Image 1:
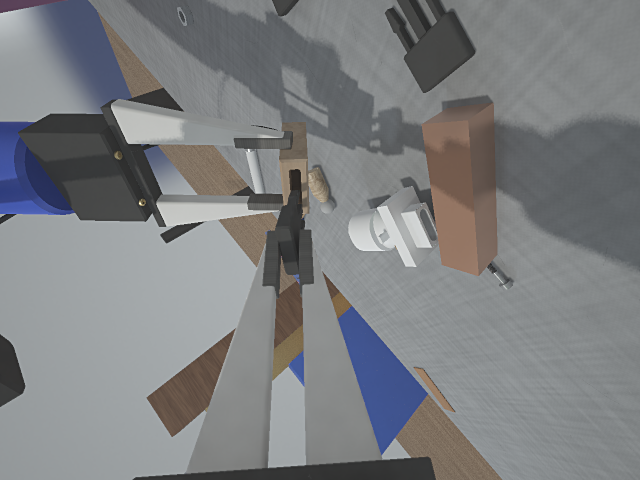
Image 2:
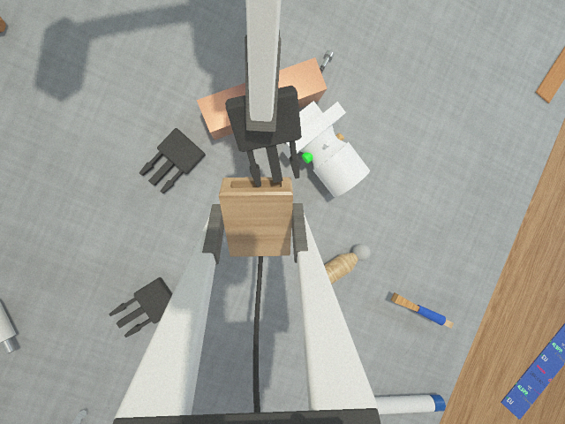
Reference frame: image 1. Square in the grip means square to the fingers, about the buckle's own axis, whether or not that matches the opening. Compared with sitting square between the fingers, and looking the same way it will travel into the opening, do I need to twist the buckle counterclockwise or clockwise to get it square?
clockwise

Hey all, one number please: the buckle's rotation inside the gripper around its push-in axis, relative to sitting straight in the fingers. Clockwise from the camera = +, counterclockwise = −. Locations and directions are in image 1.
-7°

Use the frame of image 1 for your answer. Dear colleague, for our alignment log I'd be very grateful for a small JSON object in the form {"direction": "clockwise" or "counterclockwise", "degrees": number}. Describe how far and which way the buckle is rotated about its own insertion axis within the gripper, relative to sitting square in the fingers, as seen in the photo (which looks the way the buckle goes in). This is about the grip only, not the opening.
{"direction": "counterclockwise", "degrees": 7}

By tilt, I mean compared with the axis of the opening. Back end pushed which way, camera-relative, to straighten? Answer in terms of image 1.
Away from the camera.

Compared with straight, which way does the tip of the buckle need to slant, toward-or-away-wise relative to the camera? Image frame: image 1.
Toward the camera

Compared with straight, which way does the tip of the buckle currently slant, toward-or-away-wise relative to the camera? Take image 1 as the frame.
Away from the camera

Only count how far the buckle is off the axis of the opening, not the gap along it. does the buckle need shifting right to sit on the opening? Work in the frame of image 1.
no

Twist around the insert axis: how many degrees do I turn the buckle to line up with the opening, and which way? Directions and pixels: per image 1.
7°, clockwise

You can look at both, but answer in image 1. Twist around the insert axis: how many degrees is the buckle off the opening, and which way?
7°, counterclockwise

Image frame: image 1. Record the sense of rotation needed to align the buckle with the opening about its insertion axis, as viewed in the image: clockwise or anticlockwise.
clockwise

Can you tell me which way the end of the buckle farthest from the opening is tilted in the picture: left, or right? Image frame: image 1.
Left

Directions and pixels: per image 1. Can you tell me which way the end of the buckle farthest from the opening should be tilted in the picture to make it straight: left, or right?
Right

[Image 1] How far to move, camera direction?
11.6 mm toward the camera.
